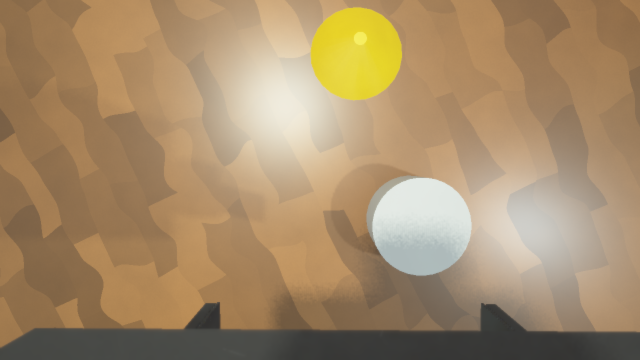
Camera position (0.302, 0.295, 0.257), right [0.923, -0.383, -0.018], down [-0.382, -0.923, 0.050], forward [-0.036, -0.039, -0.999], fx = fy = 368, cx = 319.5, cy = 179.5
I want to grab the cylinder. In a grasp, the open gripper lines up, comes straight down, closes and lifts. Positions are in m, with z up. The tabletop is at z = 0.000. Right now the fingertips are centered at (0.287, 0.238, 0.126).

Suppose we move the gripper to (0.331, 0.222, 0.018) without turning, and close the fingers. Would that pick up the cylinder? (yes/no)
yes

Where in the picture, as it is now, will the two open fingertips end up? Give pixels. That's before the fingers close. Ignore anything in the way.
(339, 247) and (483, 247)

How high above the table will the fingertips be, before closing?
0.018 m

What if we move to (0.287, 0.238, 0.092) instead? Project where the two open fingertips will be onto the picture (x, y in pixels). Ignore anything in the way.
(241, 289) and (448, 290)

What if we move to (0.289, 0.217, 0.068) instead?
(272, 308) and (452, 309)

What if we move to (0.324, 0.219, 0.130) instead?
(334, 337) and (603, 339)

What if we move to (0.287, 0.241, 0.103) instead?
(233, 290) and (453, 291)

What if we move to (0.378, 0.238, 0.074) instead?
(417, 209) and (610, 209)

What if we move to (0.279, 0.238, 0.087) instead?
(229, 292) and (429, 293)

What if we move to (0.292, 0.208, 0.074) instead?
(281, 327) and (467, 328)
